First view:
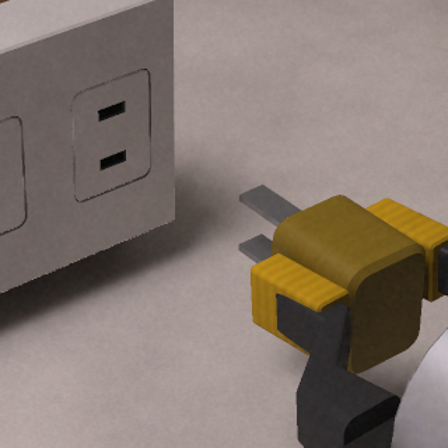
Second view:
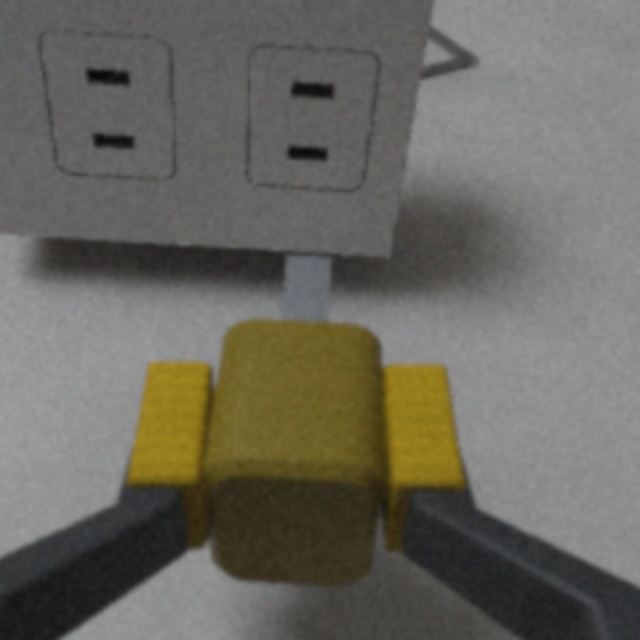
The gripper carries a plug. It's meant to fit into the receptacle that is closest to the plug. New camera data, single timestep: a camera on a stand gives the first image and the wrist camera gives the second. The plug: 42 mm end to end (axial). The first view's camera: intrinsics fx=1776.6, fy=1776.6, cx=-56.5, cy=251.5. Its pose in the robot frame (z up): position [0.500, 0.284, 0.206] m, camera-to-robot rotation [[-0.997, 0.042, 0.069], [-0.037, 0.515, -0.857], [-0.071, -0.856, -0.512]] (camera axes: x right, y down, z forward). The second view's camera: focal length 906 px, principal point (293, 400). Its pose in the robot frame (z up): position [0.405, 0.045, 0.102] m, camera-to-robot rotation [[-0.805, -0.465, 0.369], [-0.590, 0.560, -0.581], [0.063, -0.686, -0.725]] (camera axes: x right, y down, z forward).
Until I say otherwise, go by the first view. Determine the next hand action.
Swing the plug's rear end 4° toward the top of the picture, pivoting on its leading end. Roll it 3° clockwise, as seen from its rear end. Move the plug 1 mm toward the top of the picture. Then push it straight in.
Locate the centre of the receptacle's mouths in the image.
(112, 136)
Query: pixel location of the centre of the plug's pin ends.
(249, 216)
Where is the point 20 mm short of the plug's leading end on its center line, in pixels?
(312, 260)
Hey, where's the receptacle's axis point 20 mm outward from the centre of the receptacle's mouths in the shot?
(168, 167)
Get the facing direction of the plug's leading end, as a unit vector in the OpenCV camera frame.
[-0.52, -0.46, 0.72]
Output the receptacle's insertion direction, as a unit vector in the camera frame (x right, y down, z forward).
[-0.55, -0.39, 0.74]
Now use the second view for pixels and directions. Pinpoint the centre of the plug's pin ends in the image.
(308, 291)
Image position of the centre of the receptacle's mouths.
(310, 122)
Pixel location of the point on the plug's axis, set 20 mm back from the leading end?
(301, 393)
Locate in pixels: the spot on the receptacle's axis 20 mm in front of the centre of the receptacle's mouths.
(310, 184)
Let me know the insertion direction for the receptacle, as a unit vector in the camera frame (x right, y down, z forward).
[0.01, -0.73, 0.69]
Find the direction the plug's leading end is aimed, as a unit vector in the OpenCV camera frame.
[0.06, -0.76, 0.64]
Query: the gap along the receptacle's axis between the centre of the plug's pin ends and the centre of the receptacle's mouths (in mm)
47
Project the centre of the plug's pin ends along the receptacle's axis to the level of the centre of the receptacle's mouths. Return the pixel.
(308, 126)
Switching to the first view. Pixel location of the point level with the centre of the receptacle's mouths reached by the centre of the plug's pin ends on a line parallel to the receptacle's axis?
(111, 139)
